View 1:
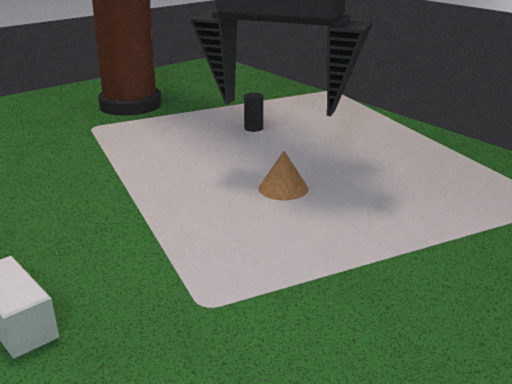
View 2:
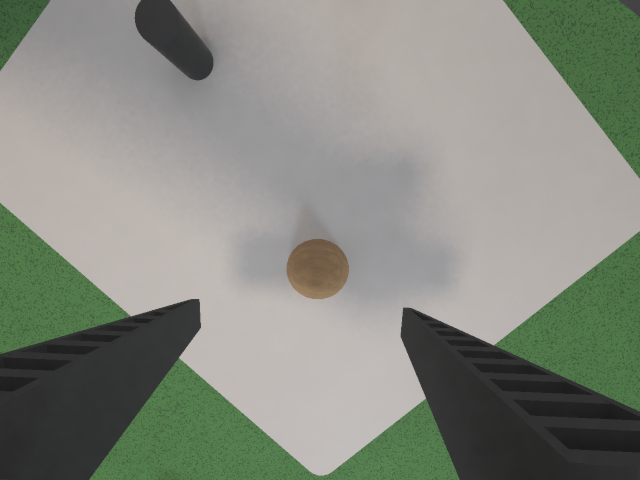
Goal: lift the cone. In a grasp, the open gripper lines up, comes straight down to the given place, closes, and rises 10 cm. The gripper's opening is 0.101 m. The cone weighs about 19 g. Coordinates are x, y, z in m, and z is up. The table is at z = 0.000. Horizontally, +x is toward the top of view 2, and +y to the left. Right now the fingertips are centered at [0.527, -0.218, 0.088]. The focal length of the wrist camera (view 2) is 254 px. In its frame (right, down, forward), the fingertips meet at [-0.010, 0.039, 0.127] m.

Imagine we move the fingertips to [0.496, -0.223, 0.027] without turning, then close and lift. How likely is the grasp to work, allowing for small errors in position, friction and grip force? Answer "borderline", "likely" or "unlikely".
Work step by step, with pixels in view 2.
Open fingertips: [248, 315] and [382, 320]
Their height above the table: 0.027 m
Way in: clear.
Between the pads: nothing. They close 0.012 m to the side of it.
Answer: unlikely

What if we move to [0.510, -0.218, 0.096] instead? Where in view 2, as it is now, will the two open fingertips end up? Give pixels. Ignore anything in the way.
[194, 353] and [404, 362]

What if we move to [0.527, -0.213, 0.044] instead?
[223, 284] and [374, 290]

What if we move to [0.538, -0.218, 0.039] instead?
[233, 265] and [381, 271]

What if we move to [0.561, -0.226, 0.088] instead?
[211, 247] and [423, 255]
